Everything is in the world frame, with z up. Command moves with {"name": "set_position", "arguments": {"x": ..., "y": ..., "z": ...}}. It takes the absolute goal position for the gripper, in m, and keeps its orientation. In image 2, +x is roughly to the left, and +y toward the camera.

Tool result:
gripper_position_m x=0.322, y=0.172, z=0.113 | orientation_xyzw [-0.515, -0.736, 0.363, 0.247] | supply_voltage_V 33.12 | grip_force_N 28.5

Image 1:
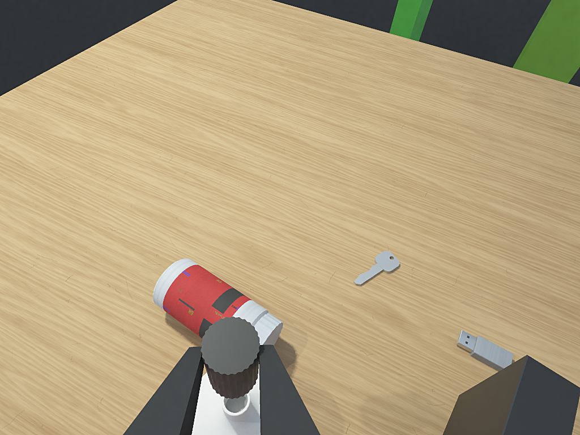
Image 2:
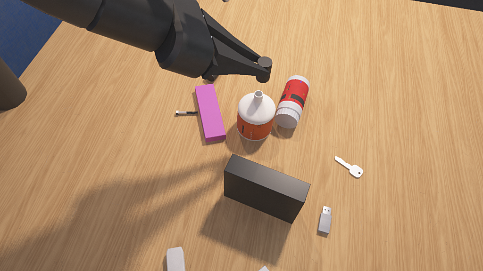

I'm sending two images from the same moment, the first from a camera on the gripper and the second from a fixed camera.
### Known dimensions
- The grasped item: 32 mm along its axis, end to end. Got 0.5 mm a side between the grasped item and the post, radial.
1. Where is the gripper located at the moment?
x=0.322, y=0.172, z=0.113
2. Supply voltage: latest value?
33.12 V
